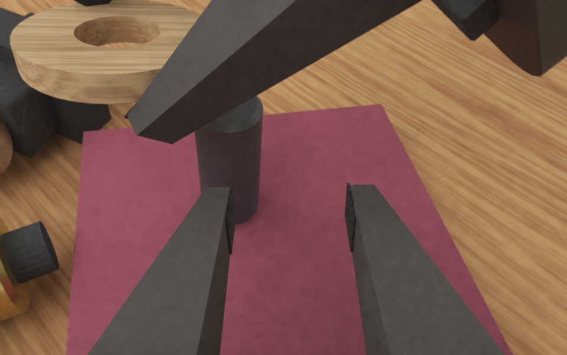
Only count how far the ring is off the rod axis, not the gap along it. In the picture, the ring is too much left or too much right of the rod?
Too much left
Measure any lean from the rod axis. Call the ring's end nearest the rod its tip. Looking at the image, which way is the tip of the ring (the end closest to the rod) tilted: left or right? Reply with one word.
left
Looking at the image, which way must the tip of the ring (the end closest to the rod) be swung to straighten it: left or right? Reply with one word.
right
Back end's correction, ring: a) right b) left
b
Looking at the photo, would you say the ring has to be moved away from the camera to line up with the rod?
No
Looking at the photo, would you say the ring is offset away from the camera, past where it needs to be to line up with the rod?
Yes
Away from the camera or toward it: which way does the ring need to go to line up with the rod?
toward
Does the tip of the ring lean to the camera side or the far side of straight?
It leans to the camera side, by 11°.
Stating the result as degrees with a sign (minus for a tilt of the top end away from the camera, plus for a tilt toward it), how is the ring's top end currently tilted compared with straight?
-11°
